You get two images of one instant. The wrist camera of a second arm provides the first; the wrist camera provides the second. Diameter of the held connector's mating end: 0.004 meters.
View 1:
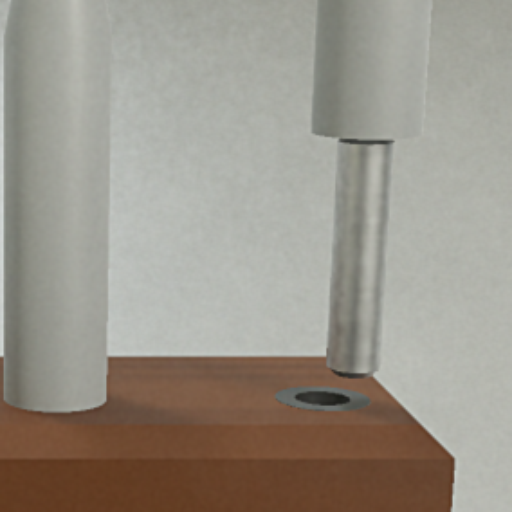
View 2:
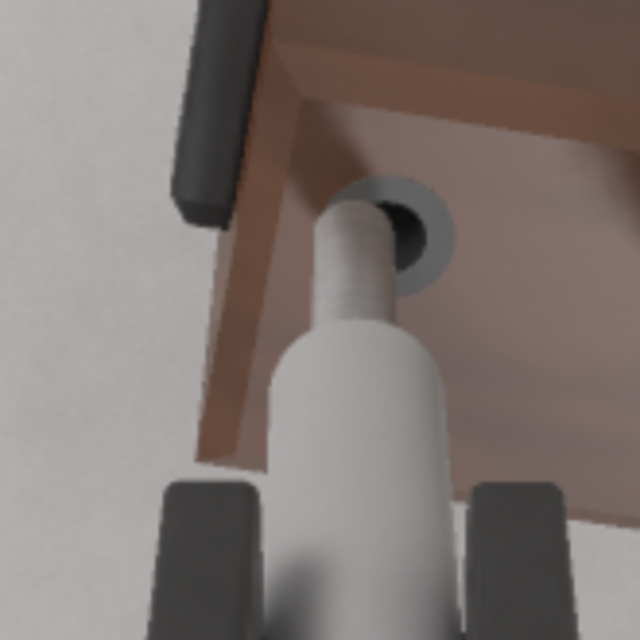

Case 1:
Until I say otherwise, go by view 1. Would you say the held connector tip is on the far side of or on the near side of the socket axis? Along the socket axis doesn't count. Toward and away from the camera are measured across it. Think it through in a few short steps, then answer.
View 1: tip at (352,373), socket at (322,398)
View 2: tip at (353,231), socket at (386,237)
Let g be the gap along the axis, d the offset away from view 1's camera, and s the offset to the right in view 1
s ≈ 2.1 mm
In view 1 it looks 2.0 mm out along the axis: 0.97 g + 0.25 d = 2.0
In view 2 it looks -0.3 mm out along the axis: 0.45 g + 0.82 d - 0.36 s = -0.3
Solving: g = 2.2 mm, d = -0.7 mm
=> Near side
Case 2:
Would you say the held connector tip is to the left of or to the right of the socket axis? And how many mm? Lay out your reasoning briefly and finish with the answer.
Tip at (352,373), socket at (322,398)
Gap along the axis ≈ 2.3 mm
Pushed straight in, it lands at (351,402)
Its miss has a component of 28.7 px right
Scale that way ≈ 13.54 px/mm
Offset = 28.7 / 13.54 = 2.1 mm
=> 2.1 mm right
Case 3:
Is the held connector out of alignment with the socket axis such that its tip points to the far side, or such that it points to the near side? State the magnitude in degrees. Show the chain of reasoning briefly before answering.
If it were straight, the held connector would be seen about 76° from end-on
It's seen about 74° from end-on
Its back end leans 76 - 74 = 2° to the near side, so its tip points to the far side
=> 2° to the far side
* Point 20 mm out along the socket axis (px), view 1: (336,134)
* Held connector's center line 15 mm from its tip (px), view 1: (363,174)
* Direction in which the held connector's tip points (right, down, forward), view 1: [0.01, 0.96, 0.26]
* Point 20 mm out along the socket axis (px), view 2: (387,434)
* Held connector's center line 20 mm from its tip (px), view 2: (357,417)
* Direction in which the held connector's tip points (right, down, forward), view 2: [-0.02, -0.37, 0.93]
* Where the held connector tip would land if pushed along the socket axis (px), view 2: (353,211)
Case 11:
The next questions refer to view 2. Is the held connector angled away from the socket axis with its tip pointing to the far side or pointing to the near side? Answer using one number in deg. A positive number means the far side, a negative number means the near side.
2
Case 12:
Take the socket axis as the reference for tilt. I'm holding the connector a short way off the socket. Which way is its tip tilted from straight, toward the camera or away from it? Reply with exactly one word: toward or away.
away
